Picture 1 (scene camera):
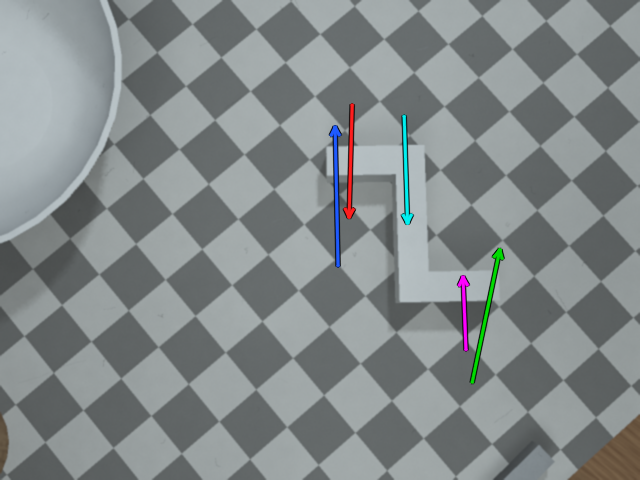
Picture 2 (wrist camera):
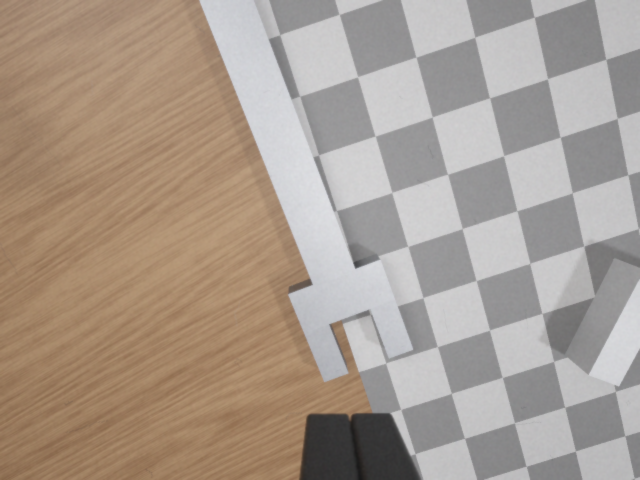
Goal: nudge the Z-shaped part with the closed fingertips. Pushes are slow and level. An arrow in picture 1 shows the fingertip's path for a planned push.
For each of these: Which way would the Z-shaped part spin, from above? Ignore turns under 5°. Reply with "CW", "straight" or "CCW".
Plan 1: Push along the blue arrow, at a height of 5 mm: CW
